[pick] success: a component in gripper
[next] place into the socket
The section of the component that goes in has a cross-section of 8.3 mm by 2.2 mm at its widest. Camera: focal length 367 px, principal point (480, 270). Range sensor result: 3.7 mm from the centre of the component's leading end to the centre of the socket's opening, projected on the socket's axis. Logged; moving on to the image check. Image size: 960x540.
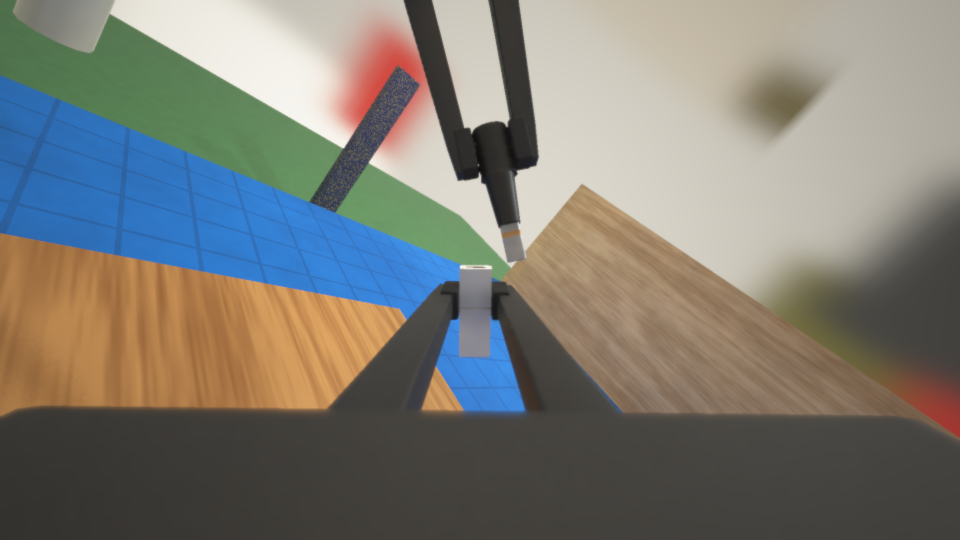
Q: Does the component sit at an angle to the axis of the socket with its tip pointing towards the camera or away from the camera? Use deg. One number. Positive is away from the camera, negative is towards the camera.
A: -21
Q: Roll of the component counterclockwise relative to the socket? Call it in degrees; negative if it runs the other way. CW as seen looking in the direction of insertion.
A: -7
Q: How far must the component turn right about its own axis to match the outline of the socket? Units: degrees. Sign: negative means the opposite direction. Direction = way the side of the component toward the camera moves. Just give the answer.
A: 7
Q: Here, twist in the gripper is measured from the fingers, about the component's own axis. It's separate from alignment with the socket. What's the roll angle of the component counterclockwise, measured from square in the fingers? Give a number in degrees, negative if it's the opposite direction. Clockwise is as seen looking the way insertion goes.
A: -8
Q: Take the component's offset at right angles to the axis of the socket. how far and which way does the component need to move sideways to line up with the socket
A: 17 mm left
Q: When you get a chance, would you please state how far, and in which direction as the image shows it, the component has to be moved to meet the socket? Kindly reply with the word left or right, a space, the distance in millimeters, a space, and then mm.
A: left 17 mm
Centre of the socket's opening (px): (475, 267)
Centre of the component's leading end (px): (517, 260)
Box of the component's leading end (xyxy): [507, 258, 526, 262]
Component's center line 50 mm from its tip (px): (493, 151)
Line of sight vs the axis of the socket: 79°
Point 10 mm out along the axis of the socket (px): (476, 243)
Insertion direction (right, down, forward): [-0.02, 0.98, 0.20]
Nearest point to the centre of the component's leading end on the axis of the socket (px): (476, 258)
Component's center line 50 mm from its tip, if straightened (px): (522, 134)
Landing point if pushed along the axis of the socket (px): (516, 269)
